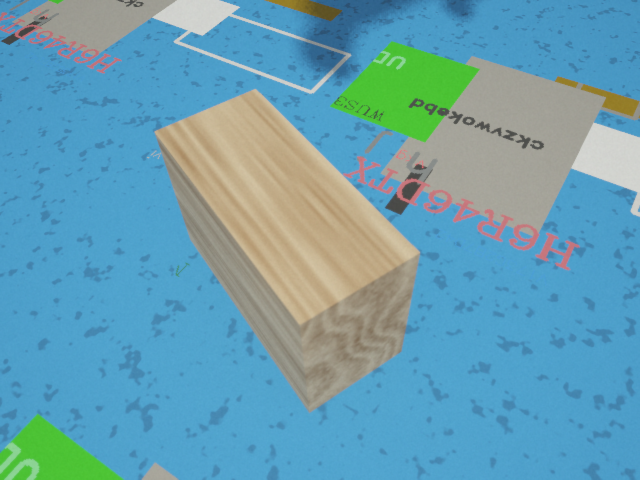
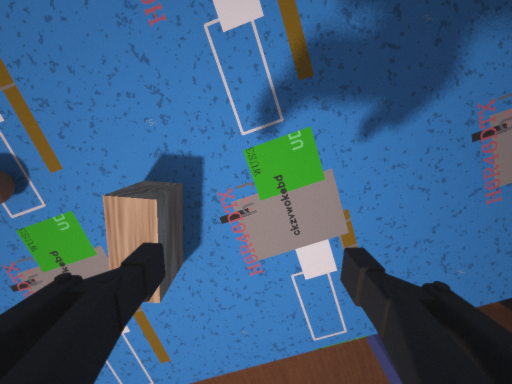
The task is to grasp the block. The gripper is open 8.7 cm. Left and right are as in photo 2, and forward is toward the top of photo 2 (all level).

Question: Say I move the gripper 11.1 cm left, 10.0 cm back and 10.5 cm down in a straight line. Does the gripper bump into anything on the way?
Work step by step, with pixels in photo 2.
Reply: Path of the gripper's tip: (253, 262) to (152, 290)
Height above the table: 14.5 cm to 4.0 cm
After 13.6 cm, a finger hits the block at (116, 277).
Answer: Yes.
